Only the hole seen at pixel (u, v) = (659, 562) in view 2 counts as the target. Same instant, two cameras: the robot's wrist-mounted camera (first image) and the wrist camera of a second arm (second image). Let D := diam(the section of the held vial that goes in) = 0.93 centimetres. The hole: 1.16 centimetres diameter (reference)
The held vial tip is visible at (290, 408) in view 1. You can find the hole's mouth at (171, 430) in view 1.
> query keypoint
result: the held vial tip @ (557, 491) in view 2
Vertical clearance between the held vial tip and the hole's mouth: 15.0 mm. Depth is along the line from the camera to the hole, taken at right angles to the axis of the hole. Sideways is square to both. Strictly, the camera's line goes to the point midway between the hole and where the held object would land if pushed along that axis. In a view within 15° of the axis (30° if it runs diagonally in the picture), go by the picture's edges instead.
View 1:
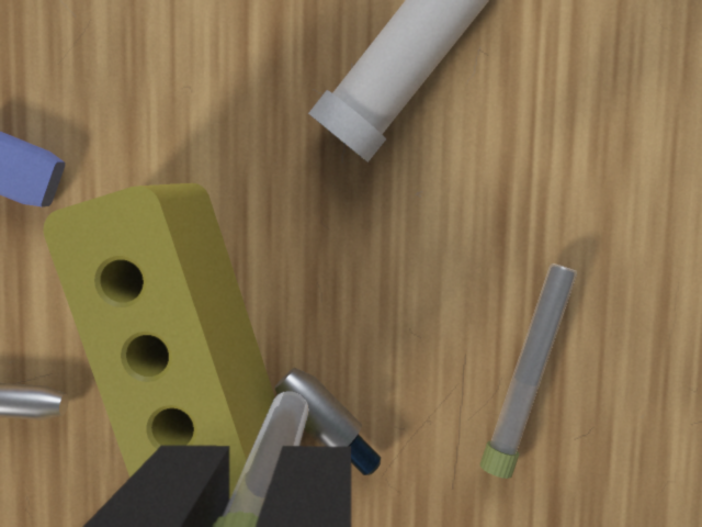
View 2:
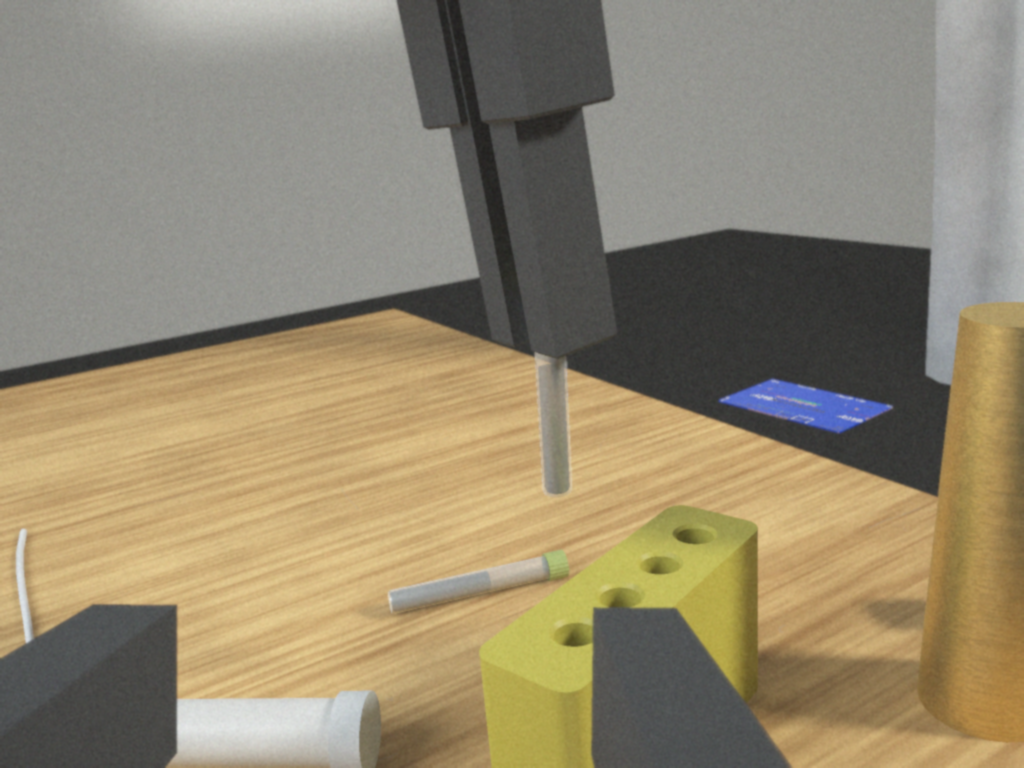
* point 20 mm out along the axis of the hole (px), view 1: (149, 458)
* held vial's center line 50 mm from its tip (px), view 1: (257, 500)
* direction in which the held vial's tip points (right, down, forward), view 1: [0.03, -0.14, 0.99]
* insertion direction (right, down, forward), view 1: [0.02, -0.12, 0.99]
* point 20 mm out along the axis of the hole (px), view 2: (657, 500)
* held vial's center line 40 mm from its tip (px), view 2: (551, 370)
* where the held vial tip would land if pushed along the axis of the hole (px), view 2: (560, 534)
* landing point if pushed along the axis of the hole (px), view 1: (296, 390)

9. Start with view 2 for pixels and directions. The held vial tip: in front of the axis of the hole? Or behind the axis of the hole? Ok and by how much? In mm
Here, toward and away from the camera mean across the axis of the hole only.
behind, 20 mm

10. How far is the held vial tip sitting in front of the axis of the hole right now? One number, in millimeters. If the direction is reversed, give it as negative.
-20

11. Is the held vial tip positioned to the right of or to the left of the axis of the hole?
left

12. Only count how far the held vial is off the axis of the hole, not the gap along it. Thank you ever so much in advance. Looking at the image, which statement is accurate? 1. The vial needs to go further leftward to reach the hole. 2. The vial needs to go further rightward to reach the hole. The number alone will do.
2

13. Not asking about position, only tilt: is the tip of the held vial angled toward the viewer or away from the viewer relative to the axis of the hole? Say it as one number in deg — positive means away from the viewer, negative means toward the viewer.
0

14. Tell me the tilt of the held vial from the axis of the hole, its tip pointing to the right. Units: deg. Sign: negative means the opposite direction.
-1

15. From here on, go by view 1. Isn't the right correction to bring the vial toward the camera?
No

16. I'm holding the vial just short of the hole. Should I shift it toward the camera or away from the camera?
I should shift it away from the camera.
